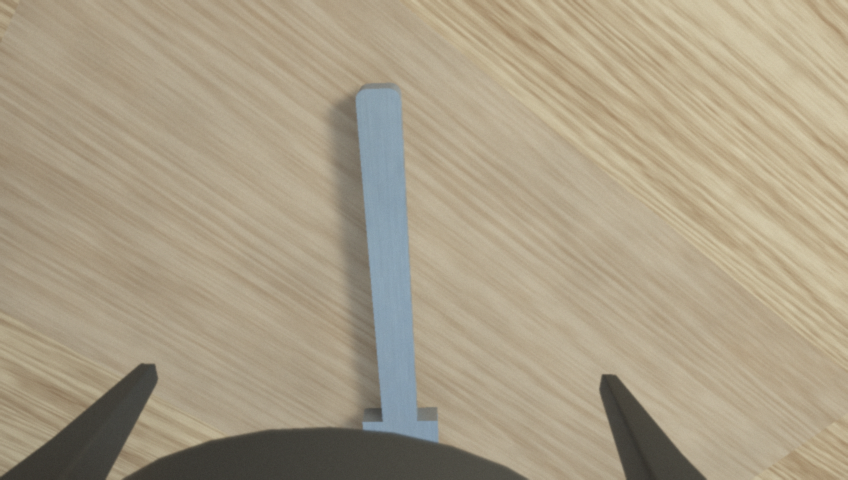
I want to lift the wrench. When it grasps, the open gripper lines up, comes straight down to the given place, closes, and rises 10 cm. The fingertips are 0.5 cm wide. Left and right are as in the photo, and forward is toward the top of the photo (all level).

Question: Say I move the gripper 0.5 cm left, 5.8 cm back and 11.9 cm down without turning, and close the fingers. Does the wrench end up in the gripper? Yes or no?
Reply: Yes
